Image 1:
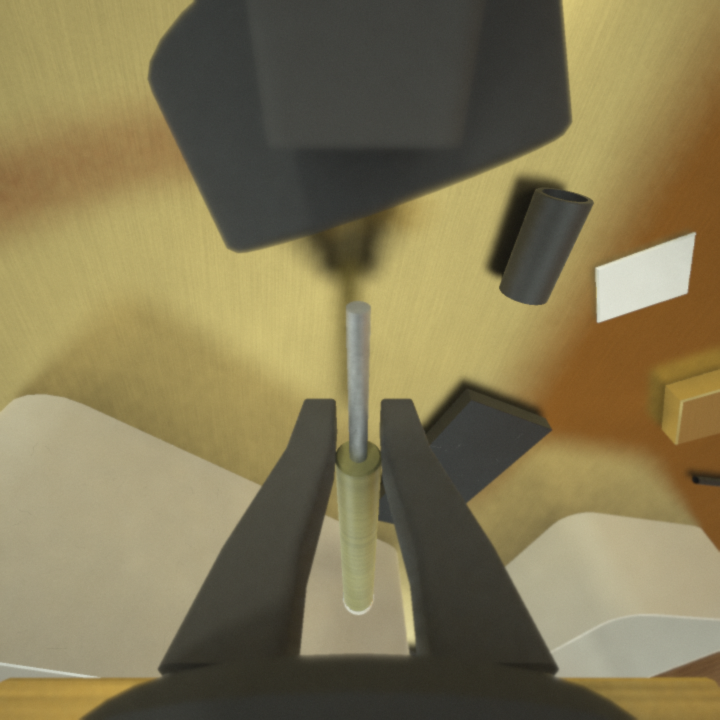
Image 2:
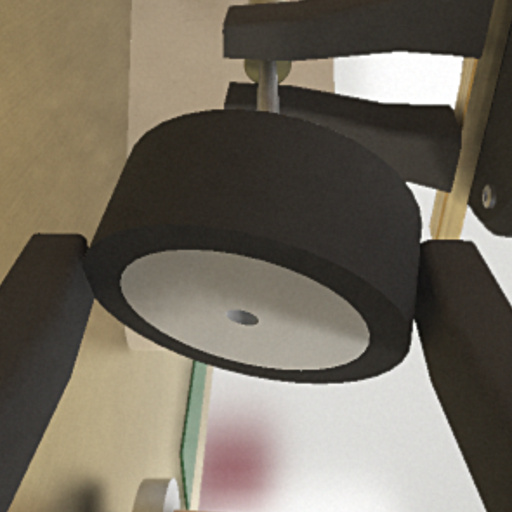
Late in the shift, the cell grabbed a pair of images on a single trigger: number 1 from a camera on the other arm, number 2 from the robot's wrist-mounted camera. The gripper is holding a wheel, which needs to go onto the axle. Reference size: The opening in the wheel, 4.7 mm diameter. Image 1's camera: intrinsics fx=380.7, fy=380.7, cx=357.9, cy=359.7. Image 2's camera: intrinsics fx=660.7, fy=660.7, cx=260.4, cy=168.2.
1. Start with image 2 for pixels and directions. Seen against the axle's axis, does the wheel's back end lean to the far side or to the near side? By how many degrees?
19° to the far side

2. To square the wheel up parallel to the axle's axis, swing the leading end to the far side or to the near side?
far side

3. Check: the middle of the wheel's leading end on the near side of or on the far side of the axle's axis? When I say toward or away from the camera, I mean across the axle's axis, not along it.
near side

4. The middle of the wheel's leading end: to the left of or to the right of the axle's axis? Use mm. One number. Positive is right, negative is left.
0
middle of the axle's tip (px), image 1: (358, 307)
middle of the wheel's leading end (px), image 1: (385, 193)
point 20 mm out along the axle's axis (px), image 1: (358, 181)
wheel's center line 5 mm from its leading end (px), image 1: (374, 154)
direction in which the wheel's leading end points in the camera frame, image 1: [0.32, 0.85, 0.41]
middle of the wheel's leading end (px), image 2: (270, 207)
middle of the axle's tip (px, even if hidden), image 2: (269, 162)
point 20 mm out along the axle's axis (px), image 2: (270, 232)
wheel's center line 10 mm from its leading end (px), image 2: (256, 263)
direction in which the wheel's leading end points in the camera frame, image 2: [0.22, -0.78, 0.58]
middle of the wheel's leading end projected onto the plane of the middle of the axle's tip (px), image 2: (269, 144)
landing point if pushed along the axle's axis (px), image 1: (380, 307)

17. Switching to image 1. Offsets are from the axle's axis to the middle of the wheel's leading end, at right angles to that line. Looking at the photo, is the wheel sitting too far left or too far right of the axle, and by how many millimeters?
Too far right, 4 mm

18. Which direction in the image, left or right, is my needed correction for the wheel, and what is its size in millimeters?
Left, 4 mm

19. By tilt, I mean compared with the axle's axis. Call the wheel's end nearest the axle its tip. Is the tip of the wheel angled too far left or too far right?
Too far right

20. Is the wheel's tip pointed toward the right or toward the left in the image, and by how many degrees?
Toward the right, 19°
